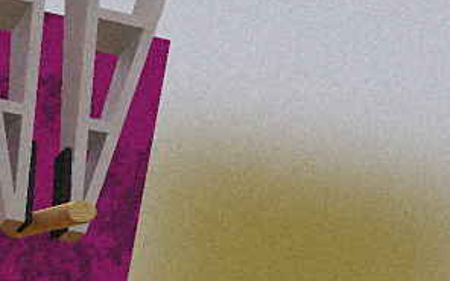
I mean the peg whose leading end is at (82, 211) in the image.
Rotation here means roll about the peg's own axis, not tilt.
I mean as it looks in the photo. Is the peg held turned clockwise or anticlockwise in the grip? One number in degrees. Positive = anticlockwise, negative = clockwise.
12
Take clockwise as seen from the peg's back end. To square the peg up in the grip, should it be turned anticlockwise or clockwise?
Anticlockwise
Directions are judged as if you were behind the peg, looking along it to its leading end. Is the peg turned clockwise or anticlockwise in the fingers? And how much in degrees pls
Clockwise, 12 deg
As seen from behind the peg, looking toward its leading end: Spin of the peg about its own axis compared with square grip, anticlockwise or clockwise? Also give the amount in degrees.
Clockwise, 12 deg
